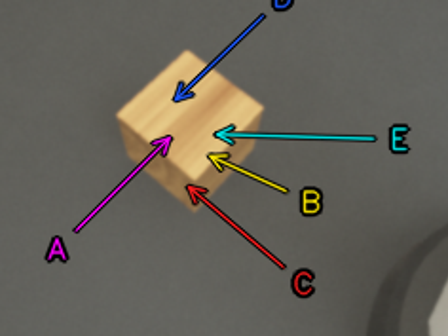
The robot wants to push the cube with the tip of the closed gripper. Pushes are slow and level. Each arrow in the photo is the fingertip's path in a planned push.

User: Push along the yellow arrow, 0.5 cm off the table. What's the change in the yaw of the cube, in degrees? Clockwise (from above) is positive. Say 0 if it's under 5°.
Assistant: 0

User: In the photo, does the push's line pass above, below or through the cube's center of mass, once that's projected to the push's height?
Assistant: Through it

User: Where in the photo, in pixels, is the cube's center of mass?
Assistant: [190, 133]

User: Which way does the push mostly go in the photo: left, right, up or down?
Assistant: left
